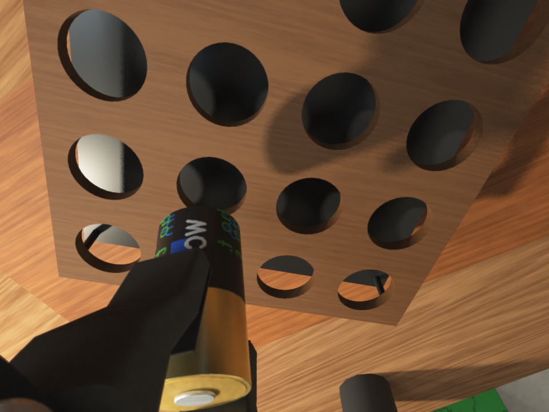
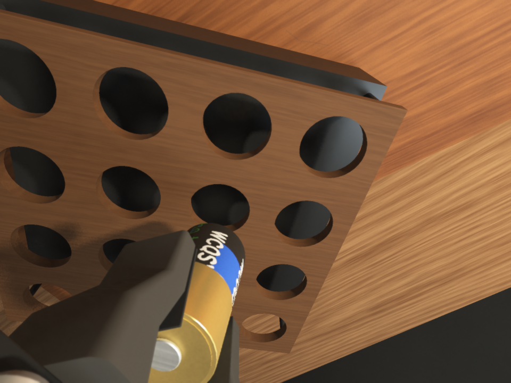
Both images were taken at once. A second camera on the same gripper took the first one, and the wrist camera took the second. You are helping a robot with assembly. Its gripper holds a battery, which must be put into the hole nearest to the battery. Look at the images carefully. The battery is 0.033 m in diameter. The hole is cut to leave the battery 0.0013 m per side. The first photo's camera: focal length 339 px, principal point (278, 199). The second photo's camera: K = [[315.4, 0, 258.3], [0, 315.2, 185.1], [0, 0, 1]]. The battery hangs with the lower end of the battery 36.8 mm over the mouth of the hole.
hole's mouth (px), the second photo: (219, 209)
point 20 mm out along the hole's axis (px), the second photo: (216, 231)
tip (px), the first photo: (200, 232)
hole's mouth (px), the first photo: (211, 188)
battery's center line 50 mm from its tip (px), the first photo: (196, 356)
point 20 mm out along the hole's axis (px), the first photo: (205, 210)
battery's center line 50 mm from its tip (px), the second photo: (175, 327)
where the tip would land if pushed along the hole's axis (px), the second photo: (218, 209)
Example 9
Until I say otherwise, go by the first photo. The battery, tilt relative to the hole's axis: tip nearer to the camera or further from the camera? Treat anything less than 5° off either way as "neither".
nearer
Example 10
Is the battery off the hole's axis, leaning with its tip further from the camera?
no
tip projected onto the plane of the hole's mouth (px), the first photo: (213, 189)
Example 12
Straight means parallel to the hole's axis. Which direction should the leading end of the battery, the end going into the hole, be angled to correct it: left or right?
right
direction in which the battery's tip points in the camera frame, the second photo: [0.10, -0.28, 0.95]
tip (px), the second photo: (211, 253)
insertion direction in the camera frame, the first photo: [-0.02, -0.52, 0.86]
